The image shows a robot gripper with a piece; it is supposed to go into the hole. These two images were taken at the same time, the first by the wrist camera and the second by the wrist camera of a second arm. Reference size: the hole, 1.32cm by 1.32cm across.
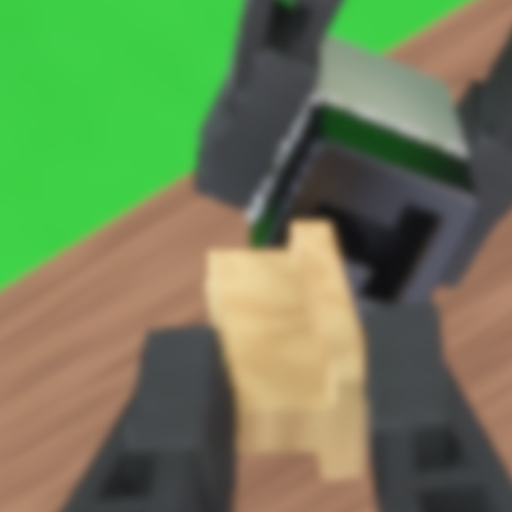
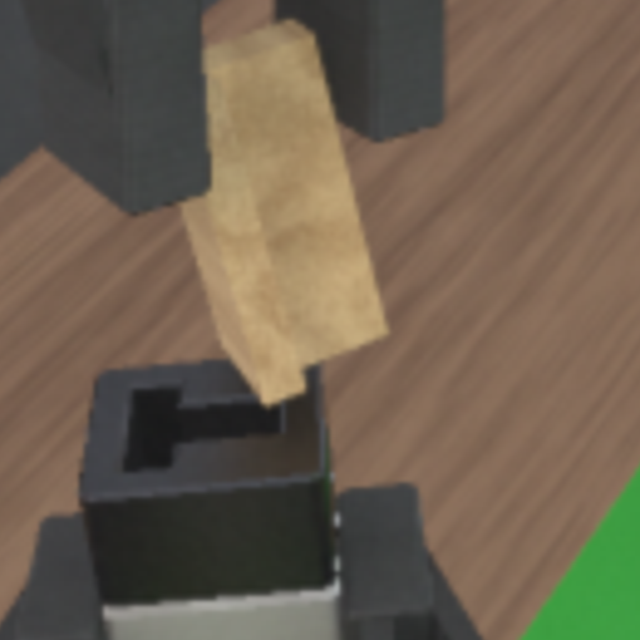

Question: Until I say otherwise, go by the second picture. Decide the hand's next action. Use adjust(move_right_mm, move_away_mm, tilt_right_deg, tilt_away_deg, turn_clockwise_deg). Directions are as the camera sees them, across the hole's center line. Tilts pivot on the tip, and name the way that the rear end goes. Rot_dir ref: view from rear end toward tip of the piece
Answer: adjust(-9.9, -5.2, 8, -2, 19)
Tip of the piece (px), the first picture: [265, 270]
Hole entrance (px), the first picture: [363, 246]
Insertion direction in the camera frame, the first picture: [-0.11, -0.44, 0.89]
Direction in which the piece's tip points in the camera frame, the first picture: [-0.22, -0.50, 0.84]
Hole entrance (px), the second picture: [203, 419]
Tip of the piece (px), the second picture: [310, 348]
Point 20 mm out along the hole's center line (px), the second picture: [170, 206]
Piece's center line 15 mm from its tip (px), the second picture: [268, 194]
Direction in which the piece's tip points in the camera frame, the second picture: [0.21, 0.84, 0.49]
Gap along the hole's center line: 2 mm
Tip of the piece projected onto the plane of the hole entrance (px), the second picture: [313, 372]
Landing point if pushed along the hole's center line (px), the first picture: [265, 259]

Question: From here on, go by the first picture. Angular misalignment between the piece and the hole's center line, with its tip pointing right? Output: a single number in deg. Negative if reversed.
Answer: -6
